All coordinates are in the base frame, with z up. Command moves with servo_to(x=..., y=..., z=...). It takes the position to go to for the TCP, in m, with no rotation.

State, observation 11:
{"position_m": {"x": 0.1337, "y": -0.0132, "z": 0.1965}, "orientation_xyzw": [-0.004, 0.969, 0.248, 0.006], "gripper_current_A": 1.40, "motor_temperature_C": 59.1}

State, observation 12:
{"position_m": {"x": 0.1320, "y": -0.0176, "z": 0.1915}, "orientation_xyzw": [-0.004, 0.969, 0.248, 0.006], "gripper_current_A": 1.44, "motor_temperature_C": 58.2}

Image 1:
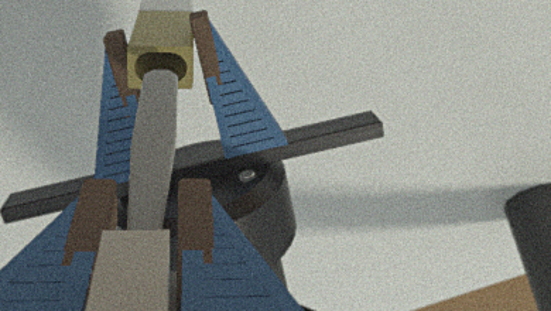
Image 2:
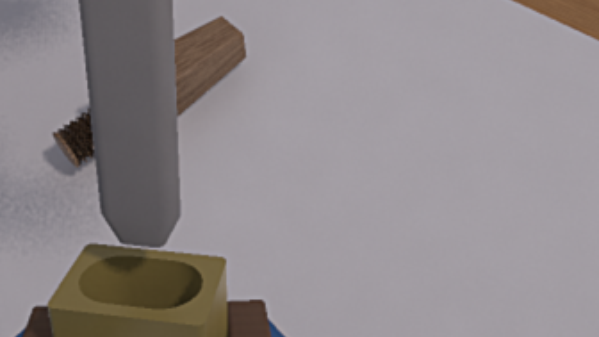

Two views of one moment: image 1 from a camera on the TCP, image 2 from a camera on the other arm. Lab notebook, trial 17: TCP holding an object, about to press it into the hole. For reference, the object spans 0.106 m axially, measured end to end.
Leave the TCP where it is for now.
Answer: servo_to(x=0.1320, y=-0.0176, z=0.1915)
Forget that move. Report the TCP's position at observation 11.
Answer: {"x": 0.1337, "y": -0.0132, "z": 0.1965}
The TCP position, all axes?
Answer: {"x": 0.1320, "y": -0.0176, "z": 0.1915}
